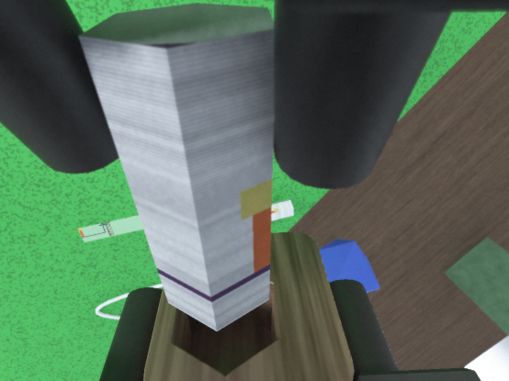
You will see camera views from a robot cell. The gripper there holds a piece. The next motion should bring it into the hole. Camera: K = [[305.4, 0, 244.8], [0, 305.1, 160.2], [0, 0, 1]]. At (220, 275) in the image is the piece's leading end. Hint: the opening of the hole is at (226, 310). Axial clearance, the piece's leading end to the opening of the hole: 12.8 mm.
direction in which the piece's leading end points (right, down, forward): [0.03, 0.81, 0.59]
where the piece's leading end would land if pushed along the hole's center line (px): (223, 310)

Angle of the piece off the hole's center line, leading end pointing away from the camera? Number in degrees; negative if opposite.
4

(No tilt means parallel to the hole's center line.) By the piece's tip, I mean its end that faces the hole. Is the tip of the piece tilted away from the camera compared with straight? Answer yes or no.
yes

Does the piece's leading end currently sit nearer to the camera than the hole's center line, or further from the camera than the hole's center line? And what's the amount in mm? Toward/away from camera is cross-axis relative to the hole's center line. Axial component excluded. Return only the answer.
0.1 mm further

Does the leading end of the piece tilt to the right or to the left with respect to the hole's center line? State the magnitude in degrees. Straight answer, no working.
1° right

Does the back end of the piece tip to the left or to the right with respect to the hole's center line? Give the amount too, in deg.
1° left

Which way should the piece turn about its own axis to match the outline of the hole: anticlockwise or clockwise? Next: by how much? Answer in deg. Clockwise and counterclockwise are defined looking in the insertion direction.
1° anticlockwise
